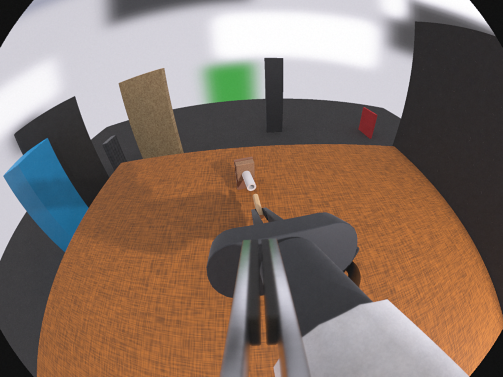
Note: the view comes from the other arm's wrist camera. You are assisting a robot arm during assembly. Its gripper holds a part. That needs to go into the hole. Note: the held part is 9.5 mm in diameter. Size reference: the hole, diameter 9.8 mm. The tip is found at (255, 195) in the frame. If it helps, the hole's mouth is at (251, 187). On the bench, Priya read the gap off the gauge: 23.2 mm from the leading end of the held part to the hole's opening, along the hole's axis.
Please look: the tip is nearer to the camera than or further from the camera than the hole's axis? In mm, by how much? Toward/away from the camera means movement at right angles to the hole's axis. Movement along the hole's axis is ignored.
Unclear from this view: probably between 2 mm nearer and 9 mm further. I'd look again from closer, or from another side.

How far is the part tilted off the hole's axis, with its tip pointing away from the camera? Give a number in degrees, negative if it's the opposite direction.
3
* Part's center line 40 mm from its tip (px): (259, 213)
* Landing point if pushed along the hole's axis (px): (251, 187)
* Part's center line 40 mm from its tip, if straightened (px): (262, 213)
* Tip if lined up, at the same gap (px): (255, 195)
